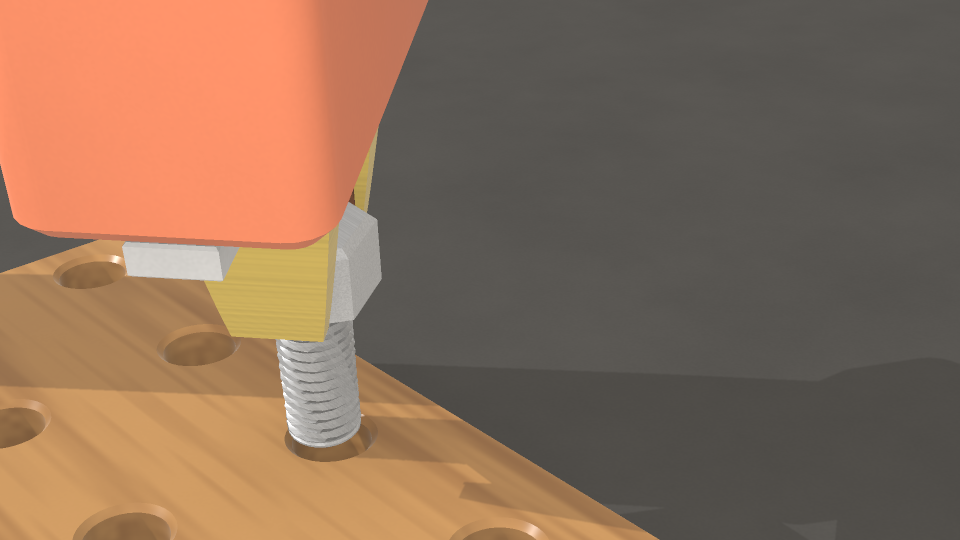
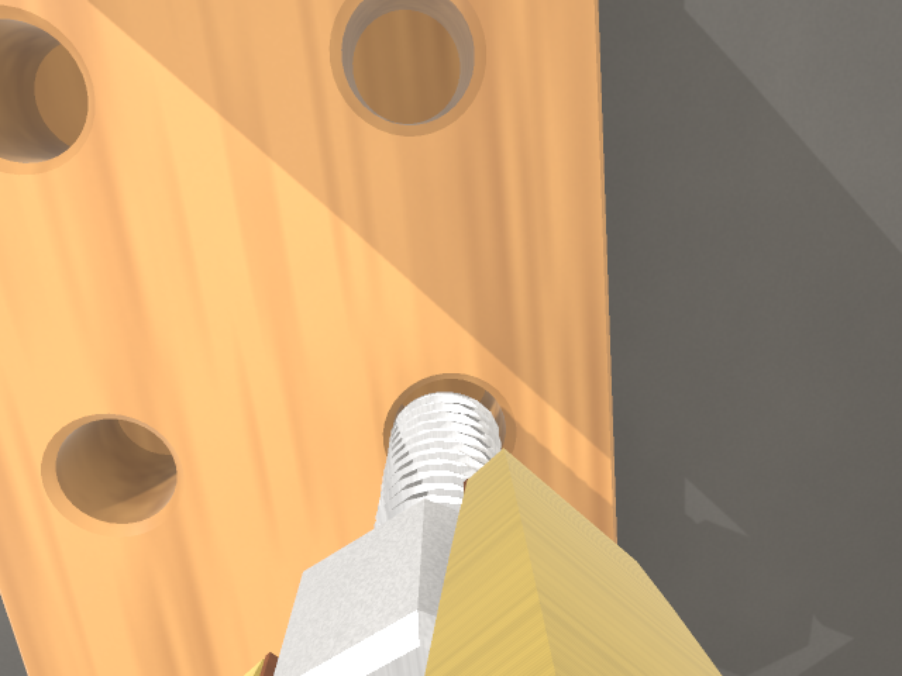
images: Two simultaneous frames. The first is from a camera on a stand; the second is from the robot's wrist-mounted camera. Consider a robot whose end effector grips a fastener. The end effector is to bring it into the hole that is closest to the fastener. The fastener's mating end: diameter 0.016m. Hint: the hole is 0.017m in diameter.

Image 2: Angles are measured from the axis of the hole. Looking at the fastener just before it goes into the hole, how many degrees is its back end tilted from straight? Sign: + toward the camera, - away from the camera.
-5°
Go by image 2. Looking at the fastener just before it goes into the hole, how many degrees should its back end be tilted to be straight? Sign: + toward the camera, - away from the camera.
+5°
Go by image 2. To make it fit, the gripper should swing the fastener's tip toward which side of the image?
Left
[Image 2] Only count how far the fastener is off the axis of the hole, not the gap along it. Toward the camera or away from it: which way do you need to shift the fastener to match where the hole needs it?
Away
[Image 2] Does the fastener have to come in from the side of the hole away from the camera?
No
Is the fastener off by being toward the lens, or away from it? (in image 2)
Toward the lens, 1 mm.
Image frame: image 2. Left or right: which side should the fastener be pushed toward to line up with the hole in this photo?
right
